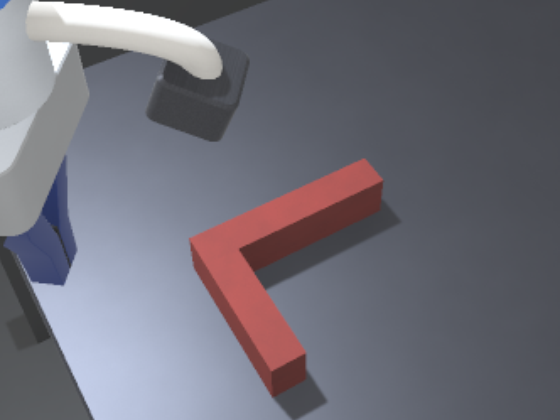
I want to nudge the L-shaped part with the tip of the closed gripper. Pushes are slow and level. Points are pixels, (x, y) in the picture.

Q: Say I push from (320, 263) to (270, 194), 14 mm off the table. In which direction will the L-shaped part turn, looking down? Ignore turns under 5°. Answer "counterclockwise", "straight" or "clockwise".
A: counterclockwise
